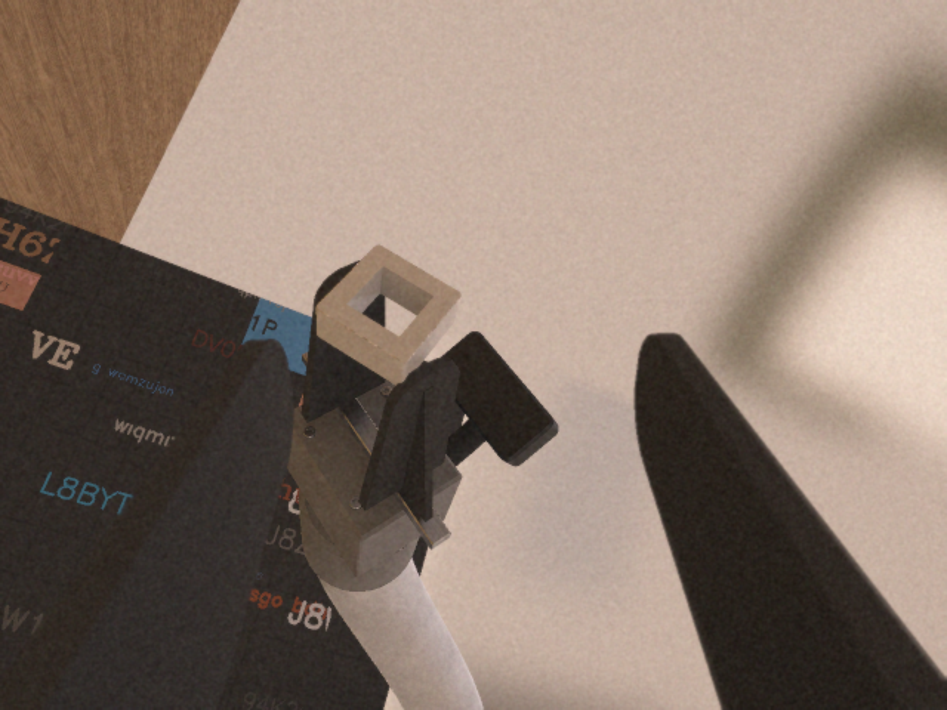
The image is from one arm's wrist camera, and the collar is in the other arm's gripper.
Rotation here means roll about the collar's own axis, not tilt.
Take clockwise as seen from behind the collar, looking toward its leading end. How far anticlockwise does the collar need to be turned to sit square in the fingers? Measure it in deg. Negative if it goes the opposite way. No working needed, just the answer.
+23

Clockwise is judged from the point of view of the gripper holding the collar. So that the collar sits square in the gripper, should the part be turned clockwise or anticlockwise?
Anticlockwise

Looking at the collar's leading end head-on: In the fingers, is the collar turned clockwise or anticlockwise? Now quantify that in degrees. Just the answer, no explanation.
23 deg anticlockwise
